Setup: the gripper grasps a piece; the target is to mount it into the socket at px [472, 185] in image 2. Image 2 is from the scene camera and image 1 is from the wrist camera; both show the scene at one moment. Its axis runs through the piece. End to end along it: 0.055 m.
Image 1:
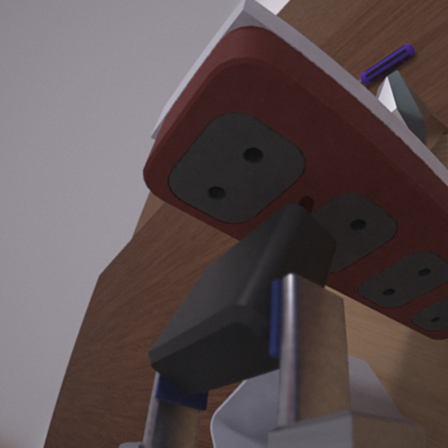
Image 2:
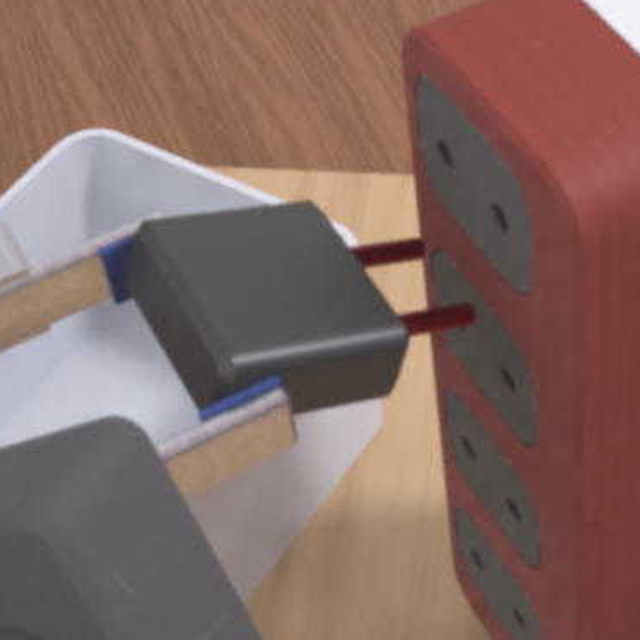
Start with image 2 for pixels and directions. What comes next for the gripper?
Swing the piece's back end 14° down in the image and 15° farther from the camera, pivoting on its leading end. Shift the piece 13.4 mm up in the image and 12.9 mm closer to the camera. Then guide it straight in.

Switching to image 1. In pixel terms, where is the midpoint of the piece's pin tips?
[285, 218]

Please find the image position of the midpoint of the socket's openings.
[234, 175]

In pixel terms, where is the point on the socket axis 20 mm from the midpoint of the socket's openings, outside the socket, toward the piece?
[227, 224]

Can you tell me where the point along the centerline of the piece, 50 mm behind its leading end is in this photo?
[217, 348]

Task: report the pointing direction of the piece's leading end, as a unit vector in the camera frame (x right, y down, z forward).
[0.39, -0.54, 0.75]

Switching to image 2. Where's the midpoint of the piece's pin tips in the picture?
[445, 280]

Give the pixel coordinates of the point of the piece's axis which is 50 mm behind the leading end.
[195, 320]

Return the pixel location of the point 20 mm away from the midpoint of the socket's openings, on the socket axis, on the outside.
[373, 230]

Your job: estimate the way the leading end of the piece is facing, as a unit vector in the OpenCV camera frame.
[0.84, -0.14, 0.53]

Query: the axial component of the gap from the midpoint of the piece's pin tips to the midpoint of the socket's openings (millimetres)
7.9 mm

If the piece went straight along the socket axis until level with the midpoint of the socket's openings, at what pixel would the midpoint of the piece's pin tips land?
[482, 263]

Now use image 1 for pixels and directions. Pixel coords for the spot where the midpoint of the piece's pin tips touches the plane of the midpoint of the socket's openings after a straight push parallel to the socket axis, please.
[285, 200]

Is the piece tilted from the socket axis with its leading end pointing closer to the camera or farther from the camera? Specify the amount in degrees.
Farther, 12°

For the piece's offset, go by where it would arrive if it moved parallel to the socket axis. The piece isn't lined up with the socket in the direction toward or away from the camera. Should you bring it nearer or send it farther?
Nearer
